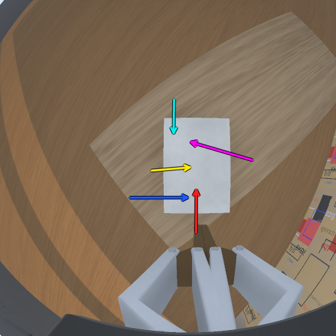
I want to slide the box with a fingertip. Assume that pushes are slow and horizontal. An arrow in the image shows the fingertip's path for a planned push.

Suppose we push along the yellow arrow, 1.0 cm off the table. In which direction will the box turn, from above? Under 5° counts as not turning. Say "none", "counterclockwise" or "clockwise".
none

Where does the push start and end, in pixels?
From (151, 170) to (189, 167)
